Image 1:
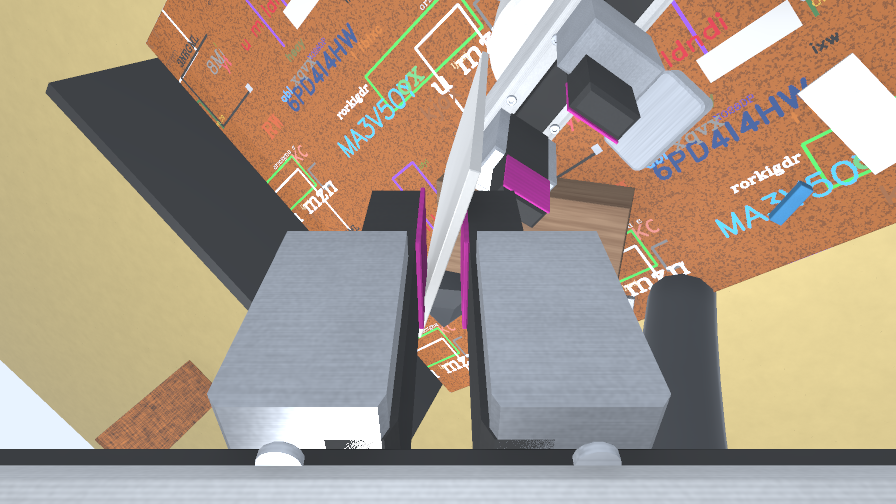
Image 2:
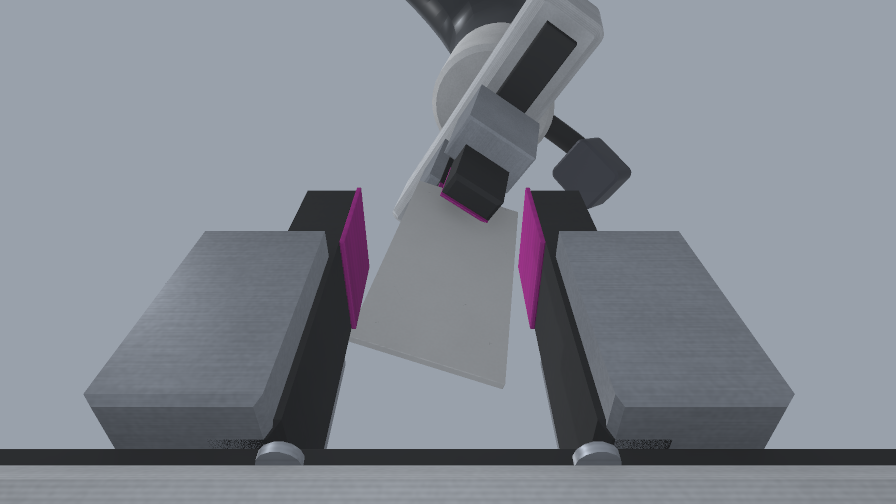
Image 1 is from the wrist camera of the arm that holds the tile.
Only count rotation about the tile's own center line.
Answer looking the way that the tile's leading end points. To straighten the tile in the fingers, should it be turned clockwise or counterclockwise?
counterclockwise
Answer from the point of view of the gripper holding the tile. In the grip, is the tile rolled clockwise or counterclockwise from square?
clockwise
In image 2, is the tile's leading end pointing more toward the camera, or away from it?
toward
